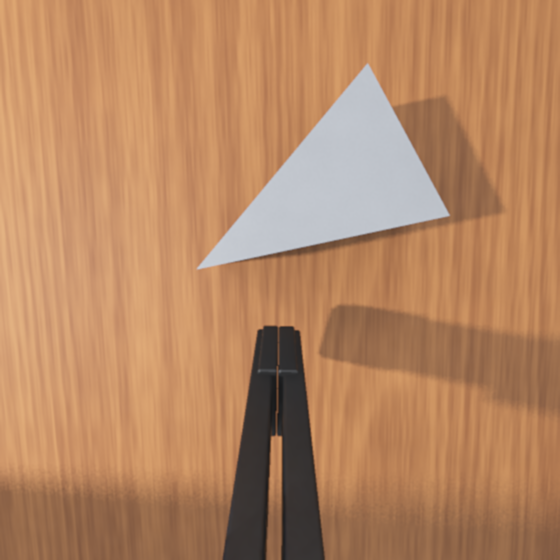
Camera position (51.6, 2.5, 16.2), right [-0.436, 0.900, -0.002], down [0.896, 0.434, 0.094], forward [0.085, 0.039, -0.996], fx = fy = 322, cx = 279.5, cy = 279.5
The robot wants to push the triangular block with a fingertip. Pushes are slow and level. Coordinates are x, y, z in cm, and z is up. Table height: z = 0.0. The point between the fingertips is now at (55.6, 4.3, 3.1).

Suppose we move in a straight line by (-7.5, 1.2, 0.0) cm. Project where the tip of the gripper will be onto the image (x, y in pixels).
(386, 202)

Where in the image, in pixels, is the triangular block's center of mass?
(327, 195)

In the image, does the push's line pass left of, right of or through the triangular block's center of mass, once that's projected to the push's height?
Right of it

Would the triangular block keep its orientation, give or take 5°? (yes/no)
no

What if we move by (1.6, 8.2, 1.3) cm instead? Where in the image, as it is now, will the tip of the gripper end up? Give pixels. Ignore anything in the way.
(448, 489)
